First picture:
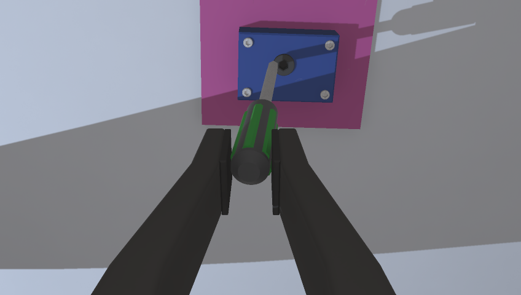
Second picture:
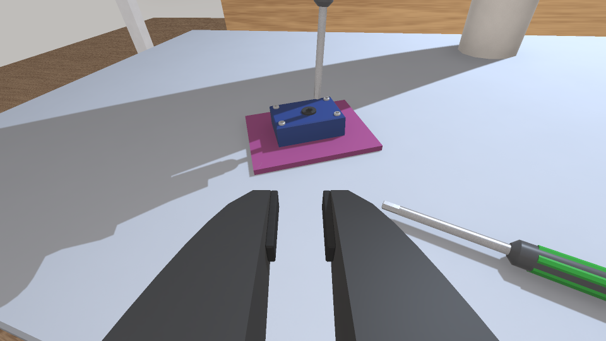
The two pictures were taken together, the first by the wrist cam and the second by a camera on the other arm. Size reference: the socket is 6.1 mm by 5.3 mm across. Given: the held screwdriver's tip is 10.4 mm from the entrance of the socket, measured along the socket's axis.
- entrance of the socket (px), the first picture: (283, 65)
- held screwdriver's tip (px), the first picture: (273, 65)
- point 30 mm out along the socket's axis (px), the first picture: (287, 79)
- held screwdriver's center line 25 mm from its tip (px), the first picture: (270, 80)
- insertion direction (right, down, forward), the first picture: [-0.02, -0.41, 0.91]
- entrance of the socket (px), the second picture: (308, 109)
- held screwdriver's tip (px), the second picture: (316, 98)
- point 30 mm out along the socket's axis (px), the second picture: (307, 75)
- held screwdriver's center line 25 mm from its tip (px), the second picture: (319, 67)
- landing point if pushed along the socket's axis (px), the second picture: (317, 109)
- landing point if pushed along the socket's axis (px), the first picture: (272, 60)
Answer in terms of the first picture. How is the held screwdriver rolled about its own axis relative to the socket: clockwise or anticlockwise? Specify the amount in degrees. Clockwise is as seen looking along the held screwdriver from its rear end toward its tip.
2° anticlockwise
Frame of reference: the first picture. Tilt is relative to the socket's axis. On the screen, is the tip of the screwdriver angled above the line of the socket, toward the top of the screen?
Yes
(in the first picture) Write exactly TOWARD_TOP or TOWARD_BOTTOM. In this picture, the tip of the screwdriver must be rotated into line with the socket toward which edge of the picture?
TOWARD_BOTTOM
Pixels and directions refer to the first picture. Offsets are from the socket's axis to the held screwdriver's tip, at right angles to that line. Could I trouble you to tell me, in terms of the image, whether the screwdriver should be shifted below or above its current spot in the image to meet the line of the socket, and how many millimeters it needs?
Below, 2.7 mm
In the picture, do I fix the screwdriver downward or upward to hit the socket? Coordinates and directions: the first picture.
Fix it downward in the picture.
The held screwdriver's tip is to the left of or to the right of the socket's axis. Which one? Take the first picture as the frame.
left
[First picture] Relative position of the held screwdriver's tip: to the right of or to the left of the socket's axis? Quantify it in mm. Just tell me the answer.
6.7 mm left
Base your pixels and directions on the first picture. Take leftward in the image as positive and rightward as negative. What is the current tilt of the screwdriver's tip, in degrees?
-6°
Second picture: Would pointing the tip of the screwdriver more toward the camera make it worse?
Yes
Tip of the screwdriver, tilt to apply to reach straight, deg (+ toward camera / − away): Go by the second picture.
-5°
